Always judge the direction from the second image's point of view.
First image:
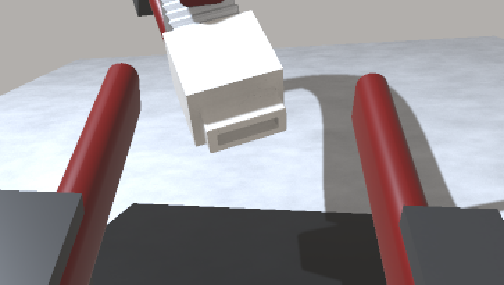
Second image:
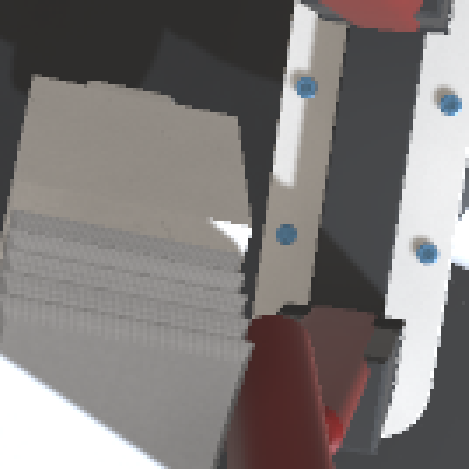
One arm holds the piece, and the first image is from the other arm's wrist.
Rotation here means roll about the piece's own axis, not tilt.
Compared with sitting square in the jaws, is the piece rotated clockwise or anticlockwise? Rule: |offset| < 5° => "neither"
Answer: Clockwise

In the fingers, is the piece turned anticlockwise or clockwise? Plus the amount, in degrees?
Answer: Clockwise, 9.8°
